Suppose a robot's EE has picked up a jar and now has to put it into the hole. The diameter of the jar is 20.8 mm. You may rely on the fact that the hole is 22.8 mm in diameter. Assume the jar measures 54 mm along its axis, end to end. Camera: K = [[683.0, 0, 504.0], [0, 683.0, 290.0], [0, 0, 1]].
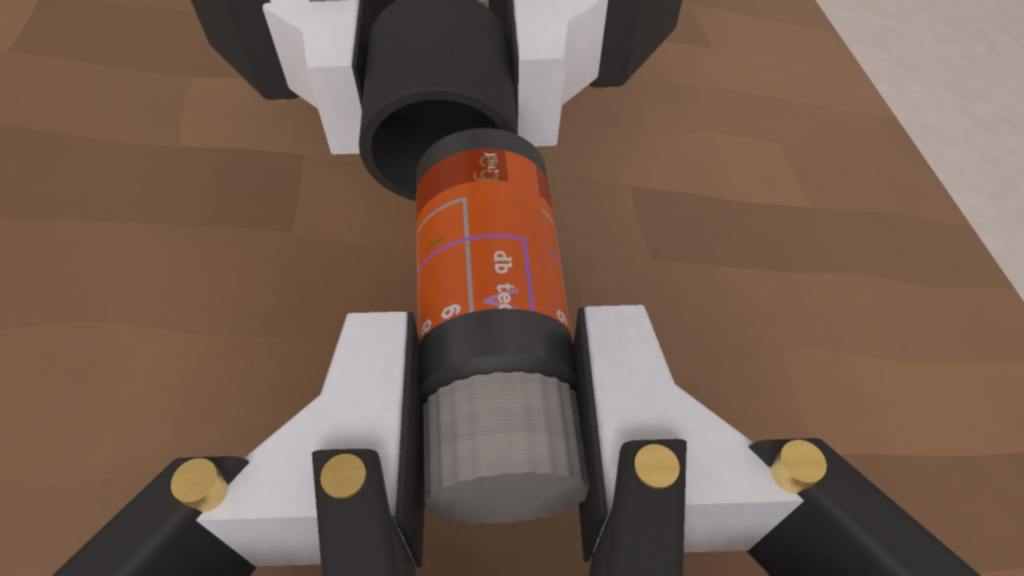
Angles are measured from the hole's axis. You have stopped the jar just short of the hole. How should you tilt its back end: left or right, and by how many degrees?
Left, 1.7°

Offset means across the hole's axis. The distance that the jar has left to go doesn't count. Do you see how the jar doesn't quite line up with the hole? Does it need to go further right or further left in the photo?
It needs to go further left.

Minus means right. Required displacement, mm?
6.7 mm

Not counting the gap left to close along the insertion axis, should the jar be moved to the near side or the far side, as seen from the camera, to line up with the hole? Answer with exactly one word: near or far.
far

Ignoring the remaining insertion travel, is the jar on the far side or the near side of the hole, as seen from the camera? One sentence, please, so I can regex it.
It is on the near side.
